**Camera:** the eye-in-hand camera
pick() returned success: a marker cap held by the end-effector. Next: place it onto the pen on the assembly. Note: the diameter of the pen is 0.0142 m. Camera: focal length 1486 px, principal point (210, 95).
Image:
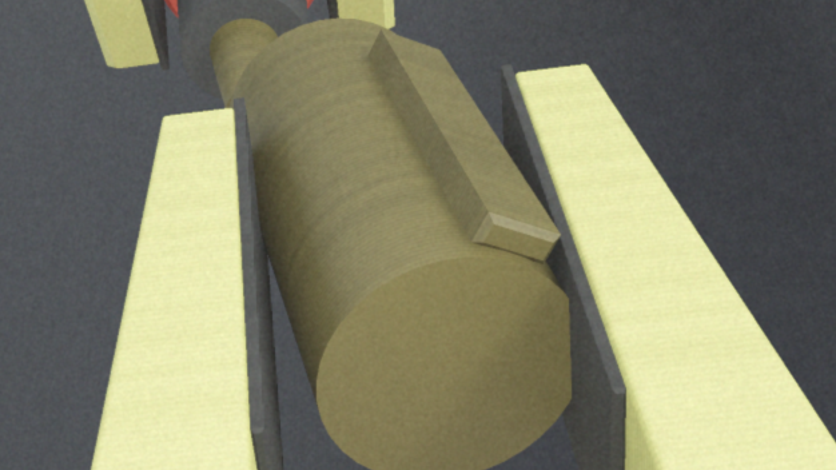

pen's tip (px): (249, 109)
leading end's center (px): (330, 111)
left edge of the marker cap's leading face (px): (228, 129)
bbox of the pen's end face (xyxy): [226, 89, 271, 127]
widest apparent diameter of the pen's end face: 46 px
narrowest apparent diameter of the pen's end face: 38 px
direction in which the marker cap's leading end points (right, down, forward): [-0.14, -0.45, 0.88]
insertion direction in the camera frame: [-0.01, -0.54, 0.84]
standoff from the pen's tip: 2.1 mm
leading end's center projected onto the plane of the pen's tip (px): (328, 98)
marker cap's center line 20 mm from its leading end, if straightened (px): (351, 249)

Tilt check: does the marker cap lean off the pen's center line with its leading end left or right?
left

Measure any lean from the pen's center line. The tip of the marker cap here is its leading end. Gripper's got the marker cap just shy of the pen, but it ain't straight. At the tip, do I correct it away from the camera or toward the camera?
Toward

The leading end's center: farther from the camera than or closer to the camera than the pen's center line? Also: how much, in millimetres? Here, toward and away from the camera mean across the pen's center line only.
0.2 mm closer
